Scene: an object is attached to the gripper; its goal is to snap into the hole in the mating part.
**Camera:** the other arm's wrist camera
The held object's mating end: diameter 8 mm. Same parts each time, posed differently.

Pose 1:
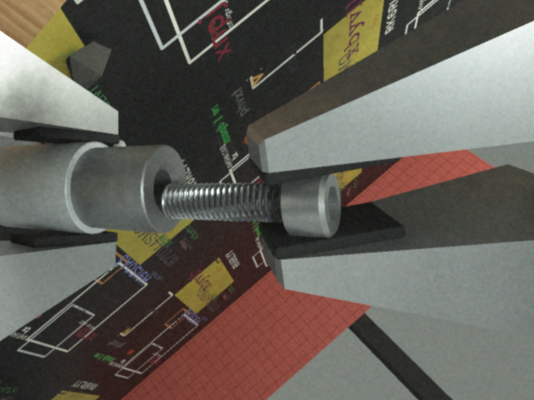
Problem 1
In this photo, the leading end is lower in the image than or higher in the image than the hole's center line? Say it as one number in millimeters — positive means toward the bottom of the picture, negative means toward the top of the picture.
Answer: 2.7
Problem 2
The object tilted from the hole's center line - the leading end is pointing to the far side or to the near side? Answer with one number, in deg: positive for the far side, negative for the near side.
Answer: 3
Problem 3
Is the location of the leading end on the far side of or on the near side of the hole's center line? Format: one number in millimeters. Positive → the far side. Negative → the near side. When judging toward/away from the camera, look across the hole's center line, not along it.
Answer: -0.9
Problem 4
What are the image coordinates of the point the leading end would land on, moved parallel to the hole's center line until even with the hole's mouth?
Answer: (164, 200)

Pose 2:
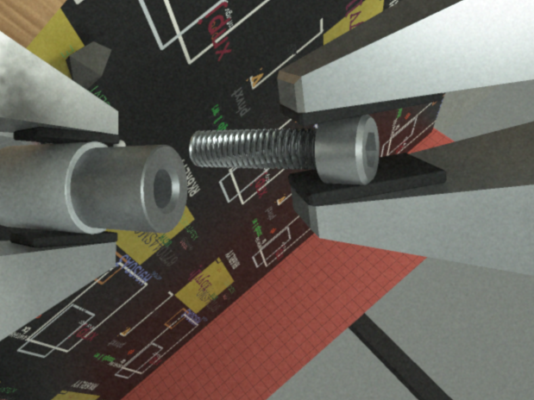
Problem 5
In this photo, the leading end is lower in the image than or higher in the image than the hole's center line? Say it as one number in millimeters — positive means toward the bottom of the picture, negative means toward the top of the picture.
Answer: -8.9
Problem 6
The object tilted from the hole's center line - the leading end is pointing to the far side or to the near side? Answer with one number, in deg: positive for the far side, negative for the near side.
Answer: 6
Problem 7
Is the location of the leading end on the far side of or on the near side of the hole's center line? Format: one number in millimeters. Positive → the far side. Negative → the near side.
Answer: -0.5
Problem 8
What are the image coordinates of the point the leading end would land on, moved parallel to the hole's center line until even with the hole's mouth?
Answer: (165, 149)

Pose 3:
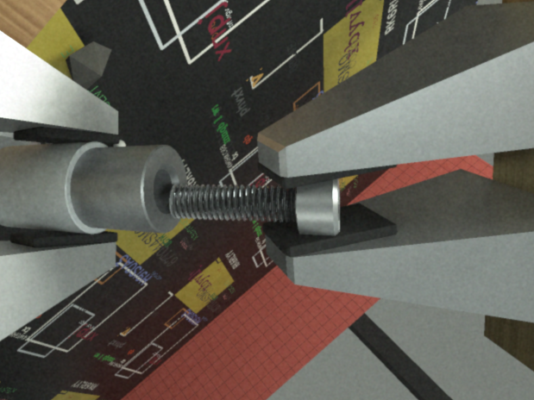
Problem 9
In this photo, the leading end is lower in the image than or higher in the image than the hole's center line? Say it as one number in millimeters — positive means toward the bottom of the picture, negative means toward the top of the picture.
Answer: 2.8
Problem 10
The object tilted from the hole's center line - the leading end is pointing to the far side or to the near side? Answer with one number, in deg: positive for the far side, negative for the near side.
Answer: -9
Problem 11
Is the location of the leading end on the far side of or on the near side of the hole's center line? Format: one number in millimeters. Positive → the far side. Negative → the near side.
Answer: 2.3
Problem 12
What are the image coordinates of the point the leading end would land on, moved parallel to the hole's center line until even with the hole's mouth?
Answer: (171, 201)

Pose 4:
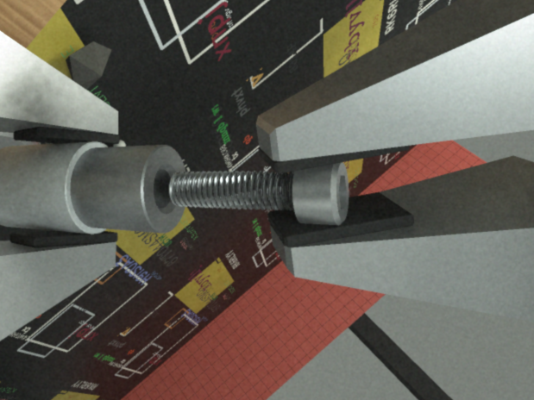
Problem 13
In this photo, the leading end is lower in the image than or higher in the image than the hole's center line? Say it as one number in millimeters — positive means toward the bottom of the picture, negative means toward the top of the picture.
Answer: 0.0
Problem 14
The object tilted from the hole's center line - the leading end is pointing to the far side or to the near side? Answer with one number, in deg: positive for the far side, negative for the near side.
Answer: 0
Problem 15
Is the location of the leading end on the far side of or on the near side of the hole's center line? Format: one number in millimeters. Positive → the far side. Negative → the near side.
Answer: 0.0
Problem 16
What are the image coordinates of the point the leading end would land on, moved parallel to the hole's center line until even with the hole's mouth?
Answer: (167, 188)

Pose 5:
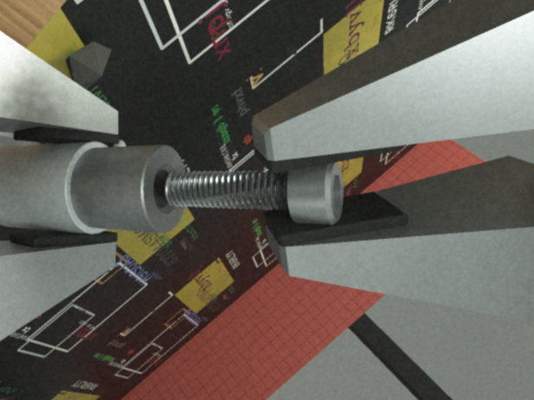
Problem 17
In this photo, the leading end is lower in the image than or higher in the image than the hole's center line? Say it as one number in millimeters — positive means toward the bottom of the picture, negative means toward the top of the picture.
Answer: 0.0
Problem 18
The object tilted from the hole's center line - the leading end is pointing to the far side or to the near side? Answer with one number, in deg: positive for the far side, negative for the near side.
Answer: 0
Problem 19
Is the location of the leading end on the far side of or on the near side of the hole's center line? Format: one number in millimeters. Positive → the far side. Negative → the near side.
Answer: -0.1
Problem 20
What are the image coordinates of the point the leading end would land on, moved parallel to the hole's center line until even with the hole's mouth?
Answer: (166, 188)

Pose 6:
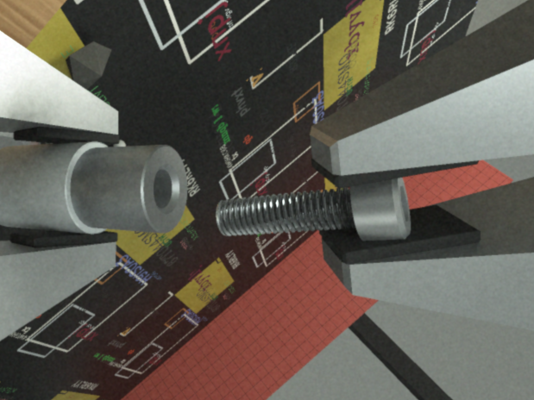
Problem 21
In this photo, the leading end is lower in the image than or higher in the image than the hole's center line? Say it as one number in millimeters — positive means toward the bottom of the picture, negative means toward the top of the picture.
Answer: 6.0
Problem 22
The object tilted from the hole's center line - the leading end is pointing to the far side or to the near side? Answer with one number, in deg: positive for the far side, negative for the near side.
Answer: 2
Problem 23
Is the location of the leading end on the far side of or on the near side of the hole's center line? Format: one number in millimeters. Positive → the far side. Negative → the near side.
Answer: 3.0
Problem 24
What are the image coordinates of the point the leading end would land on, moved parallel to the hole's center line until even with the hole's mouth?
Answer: (172, 215)

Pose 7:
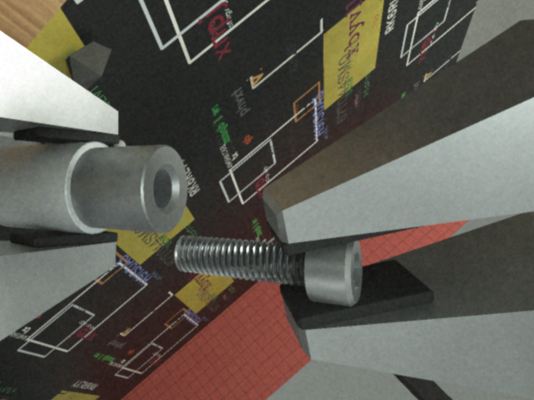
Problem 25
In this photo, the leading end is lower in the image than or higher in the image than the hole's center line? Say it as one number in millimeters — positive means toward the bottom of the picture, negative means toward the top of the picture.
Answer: 14.0
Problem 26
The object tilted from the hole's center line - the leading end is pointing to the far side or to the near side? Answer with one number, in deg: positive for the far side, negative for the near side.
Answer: 0
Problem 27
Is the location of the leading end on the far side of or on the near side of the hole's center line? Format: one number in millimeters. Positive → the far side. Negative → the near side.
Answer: -0.6
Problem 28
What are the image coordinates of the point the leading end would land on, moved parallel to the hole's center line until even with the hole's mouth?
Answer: (162, 251)

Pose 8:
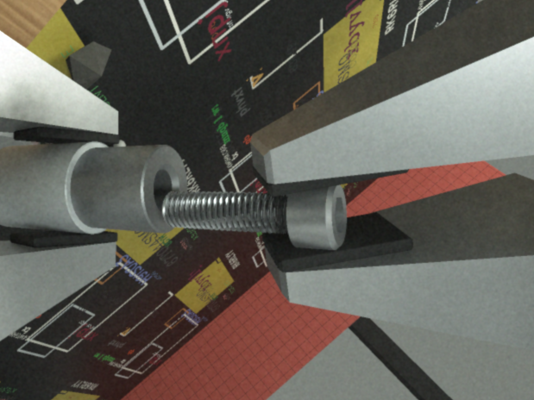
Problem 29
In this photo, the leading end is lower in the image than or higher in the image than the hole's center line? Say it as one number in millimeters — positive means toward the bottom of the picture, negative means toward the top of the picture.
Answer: 4.5
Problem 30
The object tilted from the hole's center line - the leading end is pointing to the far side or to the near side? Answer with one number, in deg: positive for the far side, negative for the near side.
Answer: 2
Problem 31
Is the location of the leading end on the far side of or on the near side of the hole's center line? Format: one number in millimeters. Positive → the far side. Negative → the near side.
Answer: -2.7
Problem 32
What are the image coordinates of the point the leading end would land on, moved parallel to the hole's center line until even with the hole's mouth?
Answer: (160, 208)
